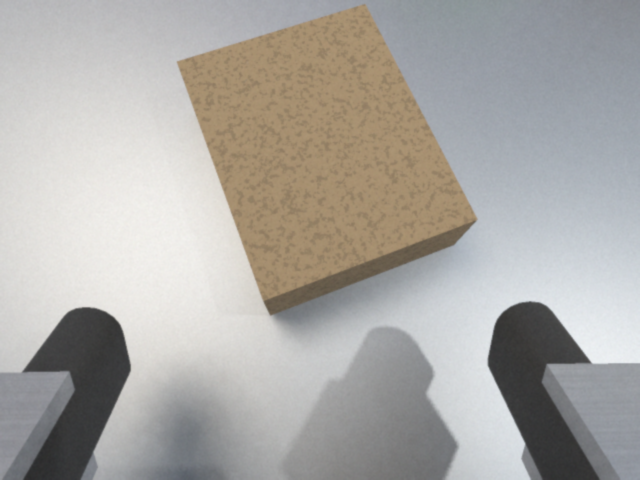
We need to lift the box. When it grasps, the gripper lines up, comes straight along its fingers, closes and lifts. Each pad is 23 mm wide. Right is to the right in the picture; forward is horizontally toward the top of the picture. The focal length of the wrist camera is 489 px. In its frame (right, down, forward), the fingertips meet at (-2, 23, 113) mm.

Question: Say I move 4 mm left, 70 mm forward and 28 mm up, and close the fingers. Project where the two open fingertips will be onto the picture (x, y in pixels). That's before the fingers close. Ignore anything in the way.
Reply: (105, 5) and (480, 5)

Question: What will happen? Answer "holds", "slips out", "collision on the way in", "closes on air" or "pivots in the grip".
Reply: closes on air

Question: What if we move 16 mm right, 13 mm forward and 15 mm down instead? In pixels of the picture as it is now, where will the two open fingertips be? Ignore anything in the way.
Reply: (216, 298) and (523, 294)
